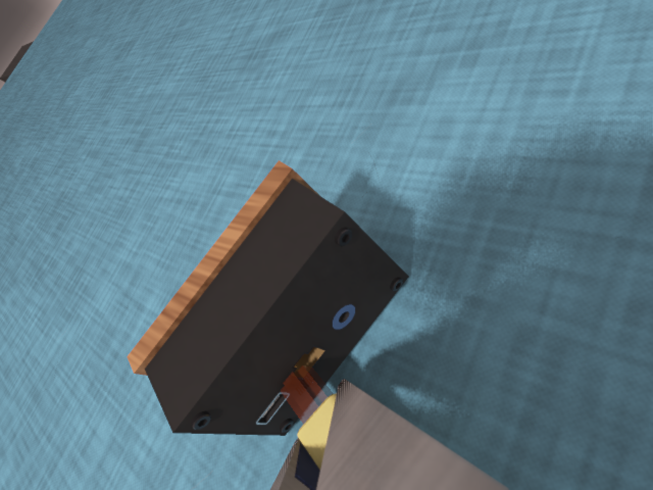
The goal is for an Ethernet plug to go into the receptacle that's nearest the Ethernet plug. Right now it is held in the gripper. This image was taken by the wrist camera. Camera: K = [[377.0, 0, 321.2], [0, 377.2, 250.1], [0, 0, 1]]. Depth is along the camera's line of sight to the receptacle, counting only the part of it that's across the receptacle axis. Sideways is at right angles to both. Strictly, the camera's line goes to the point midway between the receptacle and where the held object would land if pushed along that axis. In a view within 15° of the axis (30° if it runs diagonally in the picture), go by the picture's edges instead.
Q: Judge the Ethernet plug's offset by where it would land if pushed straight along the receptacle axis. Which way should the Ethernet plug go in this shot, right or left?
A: It should go right.
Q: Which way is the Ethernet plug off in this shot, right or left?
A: It's off to the left.
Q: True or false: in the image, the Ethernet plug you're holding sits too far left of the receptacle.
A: True
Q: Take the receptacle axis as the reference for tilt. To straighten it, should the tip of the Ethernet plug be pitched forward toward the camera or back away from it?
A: The tip should be pitched back away from the camera.
